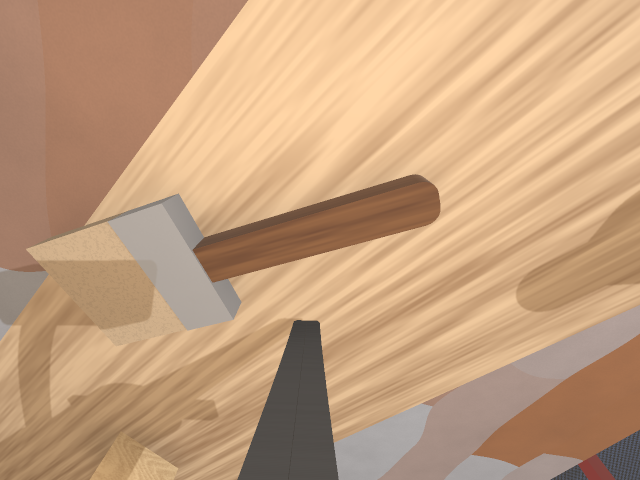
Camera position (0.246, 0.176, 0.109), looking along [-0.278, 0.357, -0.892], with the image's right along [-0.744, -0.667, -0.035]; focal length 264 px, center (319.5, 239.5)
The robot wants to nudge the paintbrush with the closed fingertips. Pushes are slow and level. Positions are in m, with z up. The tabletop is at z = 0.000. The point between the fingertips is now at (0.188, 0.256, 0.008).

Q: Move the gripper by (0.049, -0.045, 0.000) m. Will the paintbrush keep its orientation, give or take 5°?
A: No
